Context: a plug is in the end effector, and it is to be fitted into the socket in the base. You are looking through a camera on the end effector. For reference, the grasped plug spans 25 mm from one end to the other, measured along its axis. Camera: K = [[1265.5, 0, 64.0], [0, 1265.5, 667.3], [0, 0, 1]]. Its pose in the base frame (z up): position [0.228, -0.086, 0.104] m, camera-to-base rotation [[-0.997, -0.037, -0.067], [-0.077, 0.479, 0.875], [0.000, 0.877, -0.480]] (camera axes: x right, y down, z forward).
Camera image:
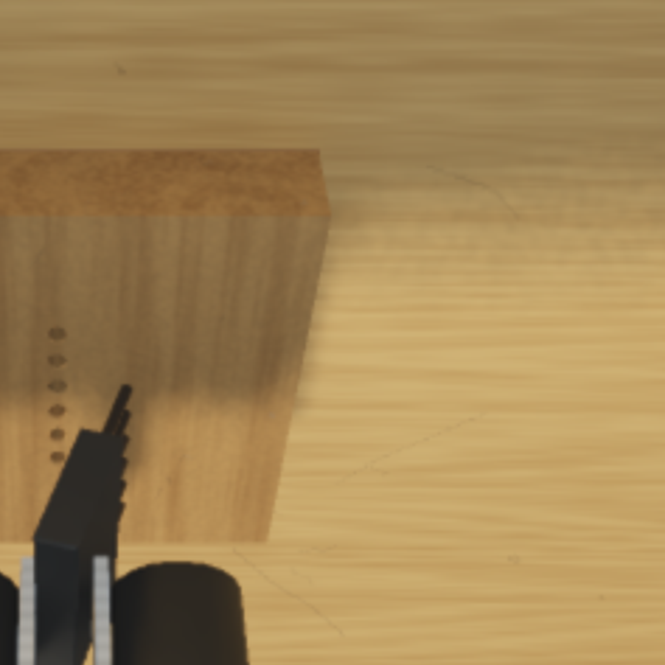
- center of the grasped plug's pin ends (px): (123, 449)
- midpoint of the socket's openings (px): (57, 399)
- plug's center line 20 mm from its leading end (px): (69, 581)
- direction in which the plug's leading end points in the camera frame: [0.30, -0.77, 0.56]
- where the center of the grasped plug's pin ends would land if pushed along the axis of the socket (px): (122, 440)

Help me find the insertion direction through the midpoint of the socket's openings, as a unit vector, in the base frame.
[-0.01, 0.12, -0.99]

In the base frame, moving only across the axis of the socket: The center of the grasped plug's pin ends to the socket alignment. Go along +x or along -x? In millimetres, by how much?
+x, 7.7 mm

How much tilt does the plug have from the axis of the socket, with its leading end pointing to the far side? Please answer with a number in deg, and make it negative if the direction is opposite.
1

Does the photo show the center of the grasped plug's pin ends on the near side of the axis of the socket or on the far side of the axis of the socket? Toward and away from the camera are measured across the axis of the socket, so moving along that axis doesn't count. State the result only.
far side

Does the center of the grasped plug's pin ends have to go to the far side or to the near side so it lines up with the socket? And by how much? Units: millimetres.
near side, 6.2 mm

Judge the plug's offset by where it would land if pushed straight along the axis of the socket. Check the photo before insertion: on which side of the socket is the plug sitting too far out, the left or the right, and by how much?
The right, 7.1 mm

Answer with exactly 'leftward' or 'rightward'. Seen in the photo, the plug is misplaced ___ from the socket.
rightward

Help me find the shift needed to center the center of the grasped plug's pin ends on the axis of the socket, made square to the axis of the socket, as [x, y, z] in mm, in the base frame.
[7.7, -5.4, -0.7]

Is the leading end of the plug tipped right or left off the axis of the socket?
right

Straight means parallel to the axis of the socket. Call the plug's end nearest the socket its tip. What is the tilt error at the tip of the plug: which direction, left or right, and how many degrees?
Right, 17°

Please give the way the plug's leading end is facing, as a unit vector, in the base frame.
[-0.31, 0.10, -0.95]
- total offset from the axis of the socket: 9.4 mm
